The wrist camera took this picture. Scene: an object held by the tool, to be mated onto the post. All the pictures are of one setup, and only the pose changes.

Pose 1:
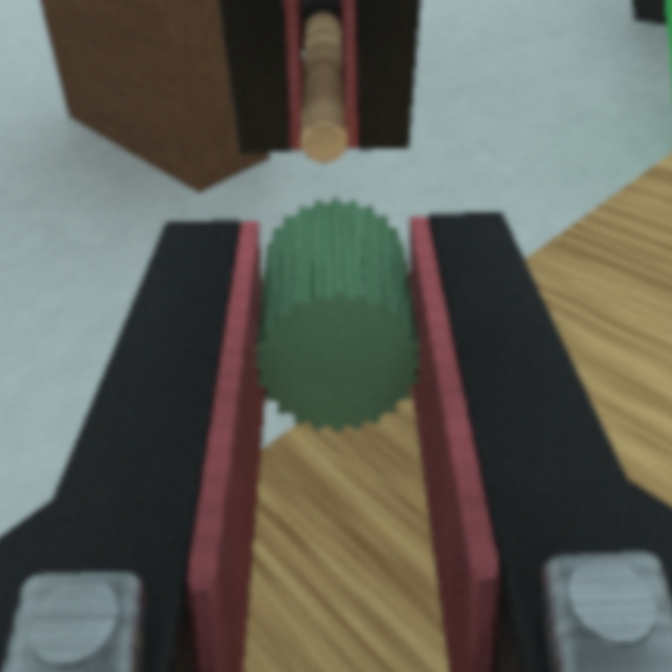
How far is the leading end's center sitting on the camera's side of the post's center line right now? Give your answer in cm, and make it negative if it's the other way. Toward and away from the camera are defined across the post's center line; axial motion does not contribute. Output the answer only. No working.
0.0

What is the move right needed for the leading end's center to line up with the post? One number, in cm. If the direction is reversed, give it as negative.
-0.1

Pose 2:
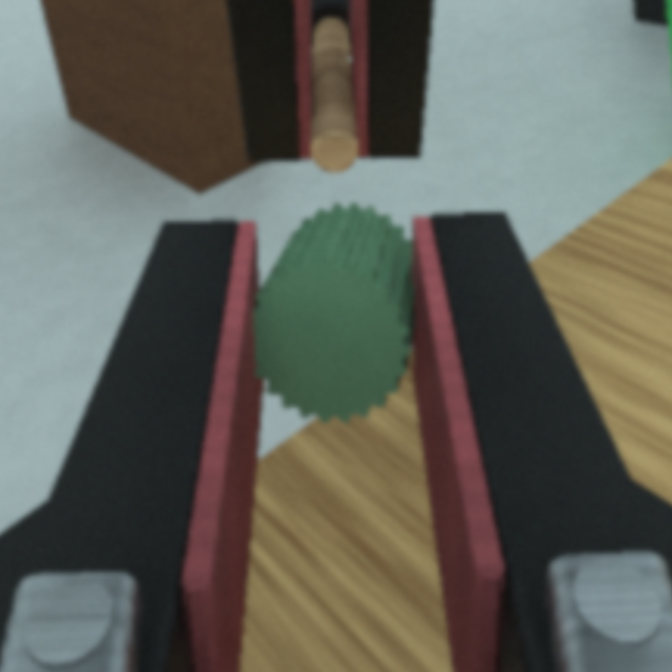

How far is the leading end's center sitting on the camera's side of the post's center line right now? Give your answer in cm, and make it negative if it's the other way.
-0.1

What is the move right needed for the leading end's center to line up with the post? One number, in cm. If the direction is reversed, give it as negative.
-0.2

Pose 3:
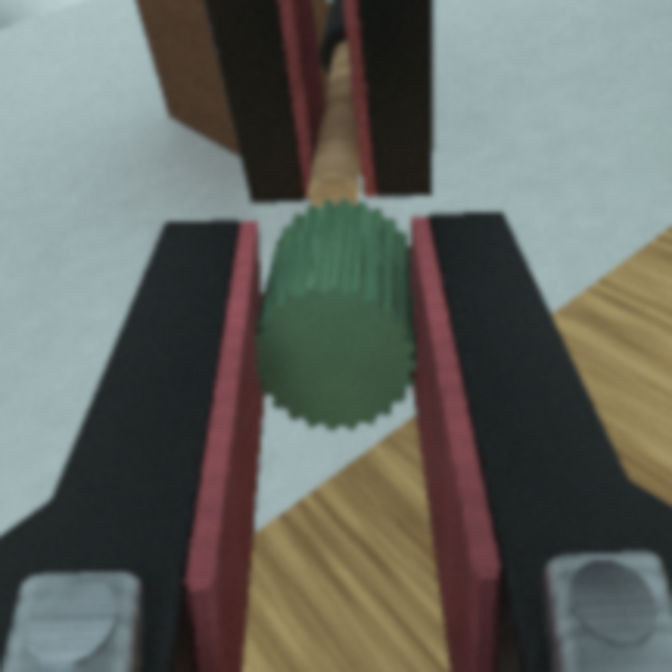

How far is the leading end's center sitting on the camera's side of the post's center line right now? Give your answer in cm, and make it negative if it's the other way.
0.2

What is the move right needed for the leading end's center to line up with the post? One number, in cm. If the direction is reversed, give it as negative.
-0.2

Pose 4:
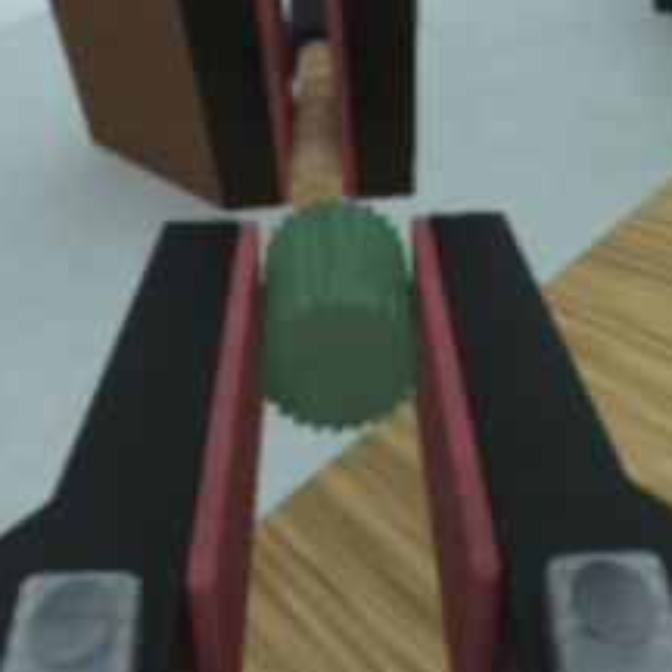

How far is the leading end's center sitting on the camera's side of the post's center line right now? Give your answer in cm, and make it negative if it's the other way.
0.0

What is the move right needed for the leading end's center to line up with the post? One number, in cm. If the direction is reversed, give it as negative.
-0.2

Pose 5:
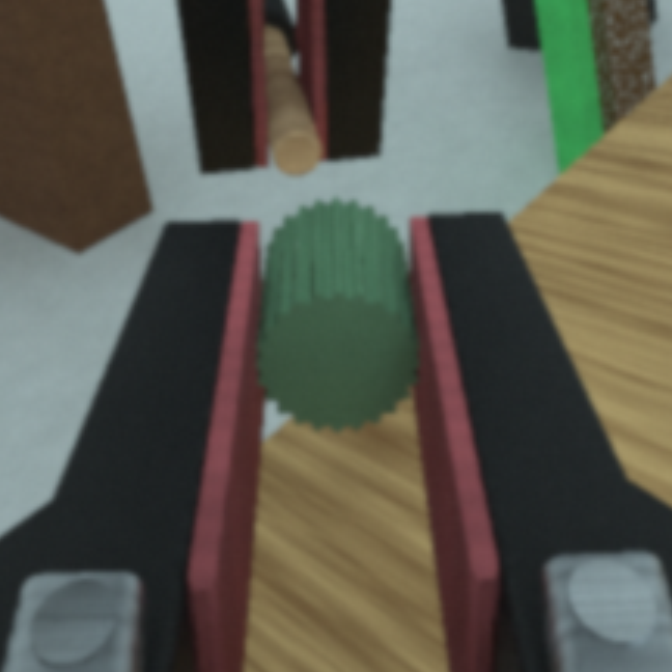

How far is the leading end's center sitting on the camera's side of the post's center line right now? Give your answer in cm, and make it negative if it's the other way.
-0.4

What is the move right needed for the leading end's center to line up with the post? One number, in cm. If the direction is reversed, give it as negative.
-0.1

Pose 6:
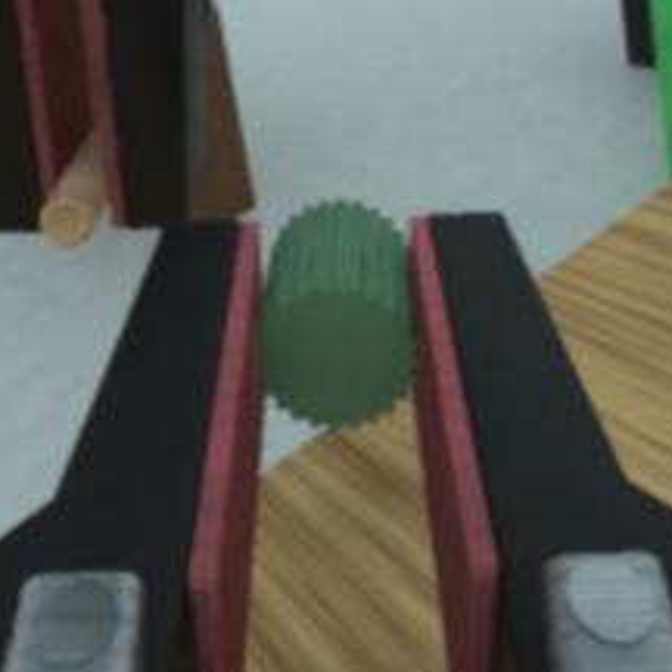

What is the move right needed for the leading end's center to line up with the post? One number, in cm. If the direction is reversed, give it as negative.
-3.2

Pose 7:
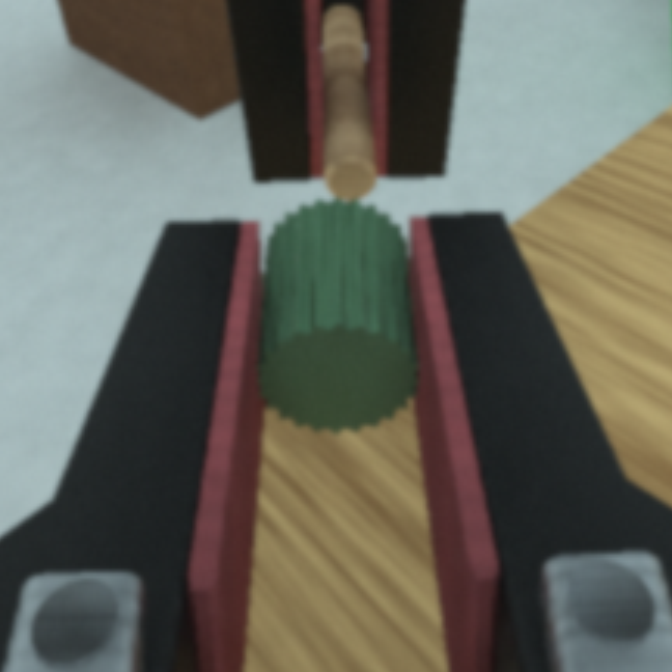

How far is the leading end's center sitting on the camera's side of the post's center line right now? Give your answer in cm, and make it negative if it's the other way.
0.0

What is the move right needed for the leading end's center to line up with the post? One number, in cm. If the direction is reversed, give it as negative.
0.2

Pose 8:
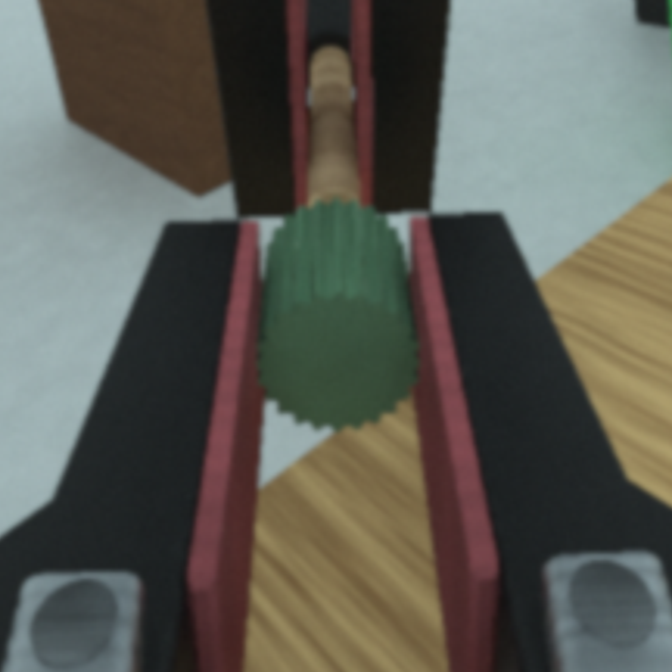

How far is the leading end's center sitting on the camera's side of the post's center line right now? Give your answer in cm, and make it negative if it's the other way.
0.0

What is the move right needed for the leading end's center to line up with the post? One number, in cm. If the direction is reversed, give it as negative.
0.0
